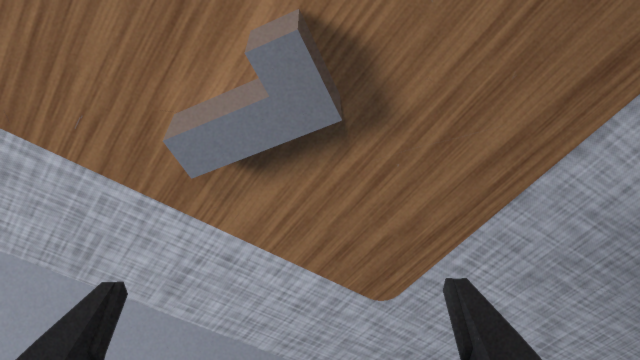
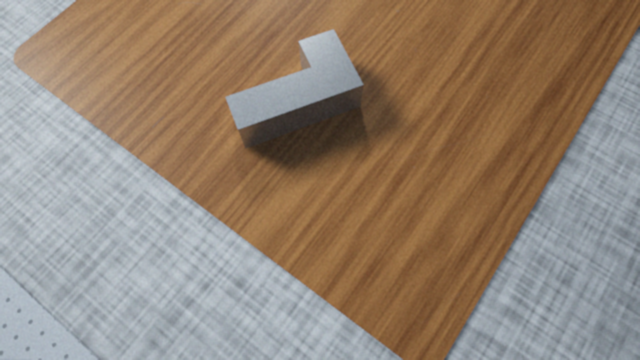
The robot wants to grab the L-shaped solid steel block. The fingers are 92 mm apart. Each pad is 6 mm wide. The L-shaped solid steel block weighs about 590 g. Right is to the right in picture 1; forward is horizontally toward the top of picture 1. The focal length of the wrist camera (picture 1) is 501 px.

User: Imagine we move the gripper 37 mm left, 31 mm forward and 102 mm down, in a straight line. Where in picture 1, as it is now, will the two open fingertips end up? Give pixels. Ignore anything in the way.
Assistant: [93, 46] and [316, 44]

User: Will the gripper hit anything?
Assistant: No

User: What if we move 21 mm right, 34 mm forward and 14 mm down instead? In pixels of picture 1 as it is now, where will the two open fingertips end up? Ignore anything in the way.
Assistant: [188, 164] and [527, 161]

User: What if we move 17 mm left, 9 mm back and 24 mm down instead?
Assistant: [105, 250] and [376, 247]

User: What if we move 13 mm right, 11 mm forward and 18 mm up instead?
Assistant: [147, 313] and [519, 309]

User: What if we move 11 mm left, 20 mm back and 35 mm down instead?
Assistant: [137, 249] and [385, 246]

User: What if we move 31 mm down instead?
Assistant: [152, 216] and [424, 213]

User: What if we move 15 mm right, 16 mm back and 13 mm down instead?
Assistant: [196, 289] and [475, 286]
